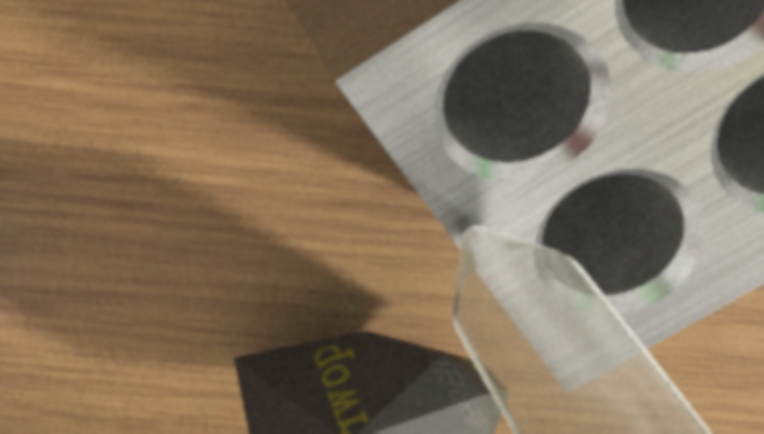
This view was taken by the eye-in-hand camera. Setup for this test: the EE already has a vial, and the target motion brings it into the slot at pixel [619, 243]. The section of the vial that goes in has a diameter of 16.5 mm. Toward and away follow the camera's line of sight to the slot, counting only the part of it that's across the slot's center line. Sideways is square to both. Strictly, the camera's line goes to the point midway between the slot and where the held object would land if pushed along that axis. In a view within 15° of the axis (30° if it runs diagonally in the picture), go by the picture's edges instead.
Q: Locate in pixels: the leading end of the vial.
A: (476, 239)
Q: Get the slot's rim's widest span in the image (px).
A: 148 px
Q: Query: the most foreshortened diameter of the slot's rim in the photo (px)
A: 117 px
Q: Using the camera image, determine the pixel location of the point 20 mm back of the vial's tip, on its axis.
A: (540, 333)
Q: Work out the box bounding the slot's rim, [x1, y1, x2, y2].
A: [547, 180, 691, 303]
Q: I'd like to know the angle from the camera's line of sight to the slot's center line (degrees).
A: 40°
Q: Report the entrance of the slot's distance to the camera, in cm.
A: 18.7 cm
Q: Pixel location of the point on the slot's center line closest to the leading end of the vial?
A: (624, 249)
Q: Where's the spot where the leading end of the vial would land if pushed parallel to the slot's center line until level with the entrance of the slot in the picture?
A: (472, 232)
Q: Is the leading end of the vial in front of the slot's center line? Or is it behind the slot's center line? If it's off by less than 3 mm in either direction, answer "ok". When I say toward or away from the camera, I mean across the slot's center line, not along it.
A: in front
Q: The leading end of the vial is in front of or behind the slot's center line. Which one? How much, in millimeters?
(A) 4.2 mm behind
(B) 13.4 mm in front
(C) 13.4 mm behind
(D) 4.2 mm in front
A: B
